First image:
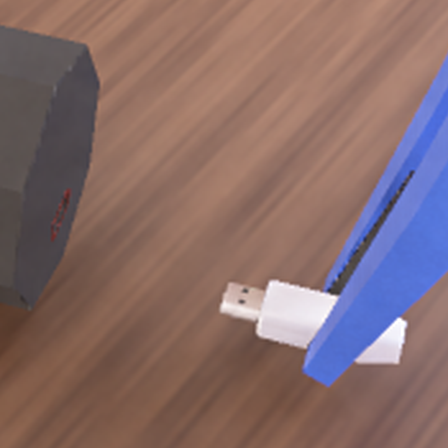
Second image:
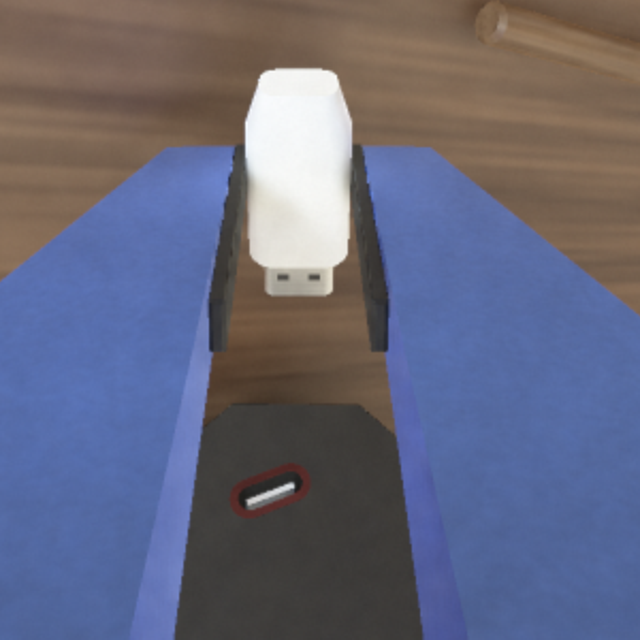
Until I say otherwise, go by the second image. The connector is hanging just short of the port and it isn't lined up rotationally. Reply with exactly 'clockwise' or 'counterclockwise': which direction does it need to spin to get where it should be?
counterclockwise
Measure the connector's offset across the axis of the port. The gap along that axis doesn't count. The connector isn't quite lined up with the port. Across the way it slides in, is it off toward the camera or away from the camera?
away
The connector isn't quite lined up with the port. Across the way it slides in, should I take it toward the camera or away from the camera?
toward
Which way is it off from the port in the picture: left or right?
Right
